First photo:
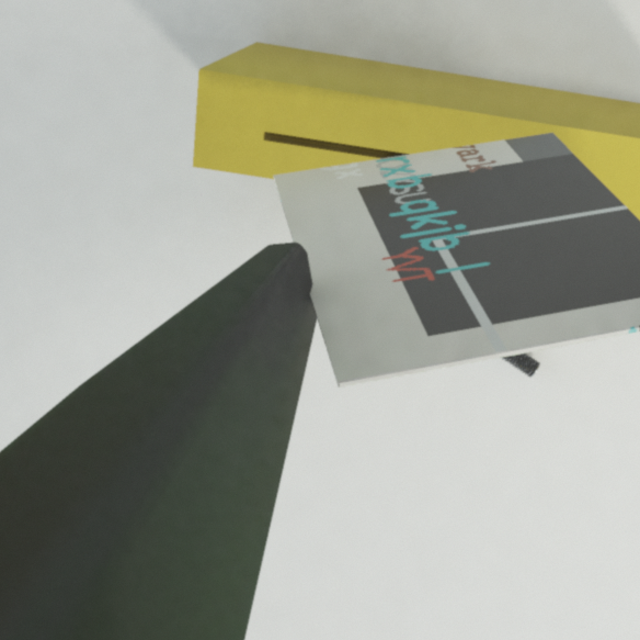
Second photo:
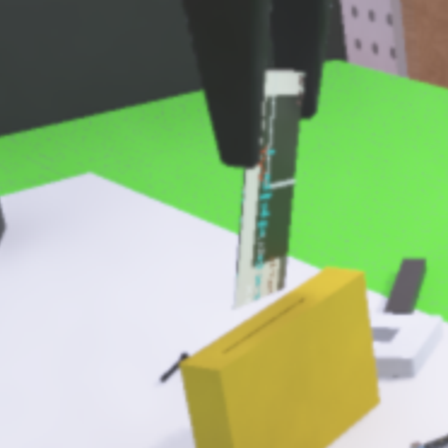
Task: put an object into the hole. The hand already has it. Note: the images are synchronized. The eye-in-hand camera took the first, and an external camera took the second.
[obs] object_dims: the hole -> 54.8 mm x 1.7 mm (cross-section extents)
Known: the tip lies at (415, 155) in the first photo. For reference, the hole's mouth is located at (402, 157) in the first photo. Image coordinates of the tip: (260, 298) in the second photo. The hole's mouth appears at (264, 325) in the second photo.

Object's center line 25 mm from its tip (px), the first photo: (443, 198)
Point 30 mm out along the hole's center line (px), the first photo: (390, 186)
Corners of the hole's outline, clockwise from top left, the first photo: (267, 131), (537, 173), (536, 182), (266, 140)
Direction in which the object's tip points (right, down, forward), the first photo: [-0.26, -0.47, 0.84]
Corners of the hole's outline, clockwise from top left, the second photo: (222, 352), (300, 299), (304, 300), (226, 352)
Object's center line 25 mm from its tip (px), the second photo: (265, 235)
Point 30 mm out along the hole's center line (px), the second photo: (252, 252)
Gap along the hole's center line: 10 mm
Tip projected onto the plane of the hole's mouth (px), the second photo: (263, 321)
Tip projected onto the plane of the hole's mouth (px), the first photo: (418, 147)
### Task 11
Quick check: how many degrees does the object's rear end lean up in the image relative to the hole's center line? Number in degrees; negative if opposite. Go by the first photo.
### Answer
-8
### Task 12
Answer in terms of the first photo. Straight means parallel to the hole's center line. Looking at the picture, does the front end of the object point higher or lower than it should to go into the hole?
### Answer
higher
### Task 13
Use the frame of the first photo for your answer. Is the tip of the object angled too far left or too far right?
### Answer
Too far left
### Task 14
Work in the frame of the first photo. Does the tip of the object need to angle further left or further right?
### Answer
Further right
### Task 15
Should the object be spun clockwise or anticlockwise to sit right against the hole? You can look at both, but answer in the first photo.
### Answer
clockwise
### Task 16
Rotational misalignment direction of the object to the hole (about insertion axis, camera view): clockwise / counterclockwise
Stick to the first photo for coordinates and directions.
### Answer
counterclockwise
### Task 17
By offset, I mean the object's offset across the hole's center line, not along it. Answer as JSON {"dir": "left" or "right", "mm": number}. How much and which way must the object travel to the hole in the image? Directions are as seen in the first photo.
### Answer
{"dir": "left", "mm": 3}
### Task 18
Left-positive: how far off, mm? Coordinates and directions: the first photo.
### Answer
-3 mm
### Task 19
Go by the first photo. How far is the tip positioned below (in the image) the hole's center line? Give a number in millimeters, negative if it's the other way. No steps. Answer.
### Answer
-2
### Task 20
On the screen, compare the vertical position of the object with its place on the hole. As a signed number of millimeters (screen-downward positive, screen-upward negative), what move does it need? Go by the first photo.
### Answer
+2 mm
